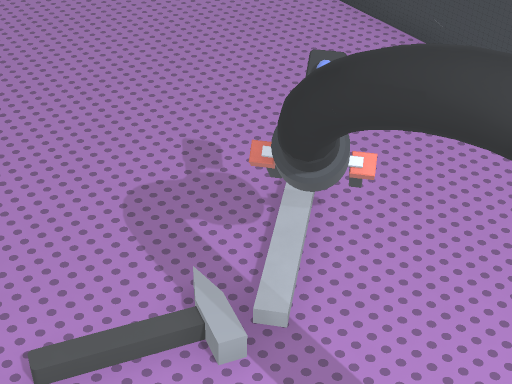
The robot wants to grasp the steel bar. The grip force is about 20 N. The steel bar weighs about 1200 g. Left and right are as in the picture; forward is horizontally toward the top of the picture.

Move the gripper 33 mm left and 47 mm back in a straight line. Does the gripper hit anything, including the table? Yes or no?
No
